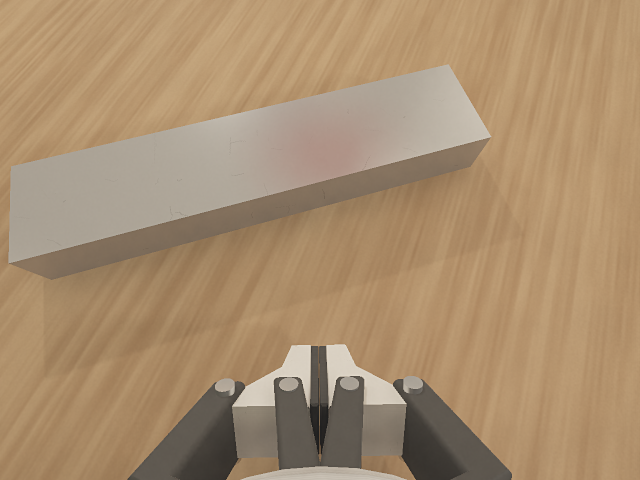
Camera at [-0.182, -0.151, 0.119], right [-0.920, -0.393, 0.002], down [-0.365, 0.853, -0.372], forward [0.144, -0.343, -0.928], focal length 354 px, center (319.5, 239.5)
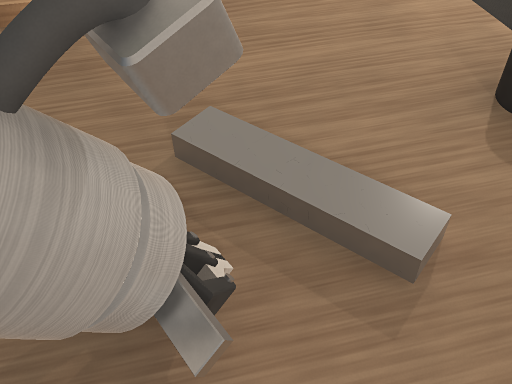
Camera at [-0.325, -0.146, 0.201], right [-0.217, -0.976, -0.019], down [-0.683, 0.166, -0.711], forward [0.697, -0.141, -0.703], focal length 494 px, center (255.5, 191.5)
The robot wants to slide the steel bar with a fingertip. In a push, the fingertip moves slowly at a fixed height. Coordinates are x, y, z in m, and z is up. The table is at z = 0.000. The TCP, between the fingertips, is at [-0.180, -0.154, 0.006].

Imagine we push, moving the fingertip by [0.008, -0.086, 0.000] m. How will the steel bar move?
It slides, and turns counterclockwise by about 15° (seen from above).

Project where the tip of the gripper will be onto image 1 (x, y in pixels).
[388, 141]

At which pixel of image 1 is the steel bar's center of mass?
[260, 166]
